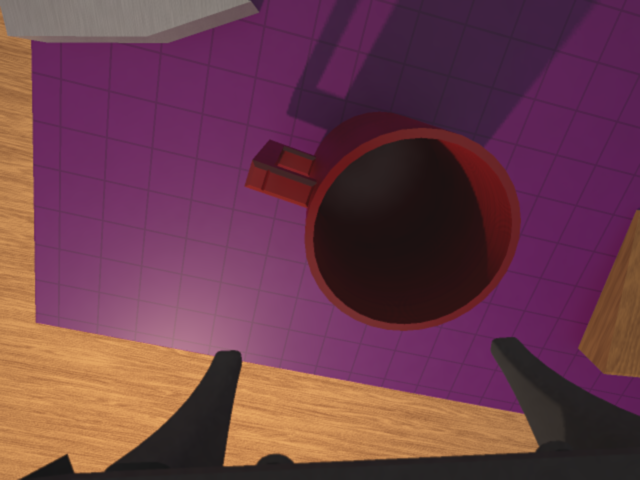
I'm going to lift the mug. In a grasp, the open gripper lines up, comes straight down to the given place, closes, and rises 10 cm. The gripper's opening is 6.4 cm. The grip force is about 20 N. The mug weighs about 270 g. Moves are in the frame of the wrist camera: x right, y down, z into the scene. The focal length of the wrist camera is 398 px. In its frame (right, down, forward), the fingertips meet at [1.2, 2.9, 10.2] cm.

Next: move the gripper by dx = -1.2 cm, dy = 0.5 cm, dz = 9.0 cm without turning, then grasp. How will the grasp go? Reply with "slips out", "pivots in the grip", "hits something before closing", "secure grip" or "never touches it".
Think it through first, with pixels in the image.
Open fingertips: [254, 313] and [386, 307]
Their height above the table: 8.5 cm
Way in: a finger hits the mug at [404, 328].
Answer: hits something before closing
